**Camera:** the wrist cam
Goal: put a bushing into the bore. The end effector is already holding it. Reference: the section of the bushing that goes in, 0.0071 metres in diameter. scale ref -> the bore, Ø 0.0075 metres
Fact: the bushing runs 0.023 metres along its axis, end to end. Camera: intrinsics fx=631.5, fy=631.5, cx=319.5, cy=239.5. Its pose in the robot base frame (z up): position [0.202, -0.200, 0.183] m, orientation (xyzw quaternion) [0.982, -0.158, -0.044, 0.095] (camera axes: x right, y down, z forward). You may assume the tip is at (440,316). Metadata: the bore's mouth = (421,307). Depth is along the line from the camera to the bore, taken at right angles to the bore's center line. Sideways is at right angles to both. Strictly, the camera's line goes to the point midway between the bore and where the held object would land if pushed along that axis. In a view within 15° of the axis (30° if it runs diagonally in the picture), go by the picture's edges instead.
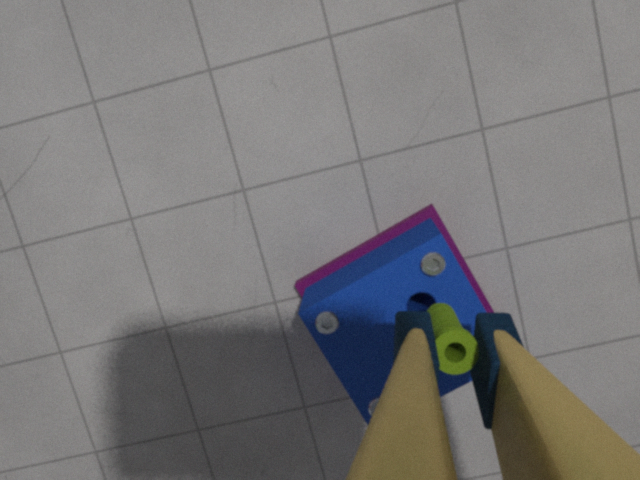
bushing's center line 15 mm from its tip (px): (449,339)
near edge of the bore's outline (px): (416,293)
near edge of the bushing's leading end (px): (435,303)
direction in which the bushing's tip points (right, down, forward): [0.05, -0.20, 0.98]
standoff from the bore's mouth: 8.7 mm
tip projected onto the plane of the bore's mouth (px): (435,305)
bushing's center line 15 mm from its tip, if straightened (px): (449,339)
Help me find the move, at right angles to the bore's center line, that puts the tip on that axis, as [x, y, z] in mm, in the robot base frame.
[-3.5, 0.8, 0.0]
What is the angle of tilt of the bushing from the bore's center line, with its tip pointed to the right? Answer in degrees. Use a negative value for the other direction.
0
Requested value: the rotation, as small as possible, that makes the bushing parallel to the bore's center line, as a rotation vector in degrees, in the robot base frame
[0, 0, 0]
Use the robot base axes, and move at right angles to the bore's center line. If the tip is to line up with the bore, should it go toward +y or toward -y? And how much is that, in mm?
0.8 mm +y
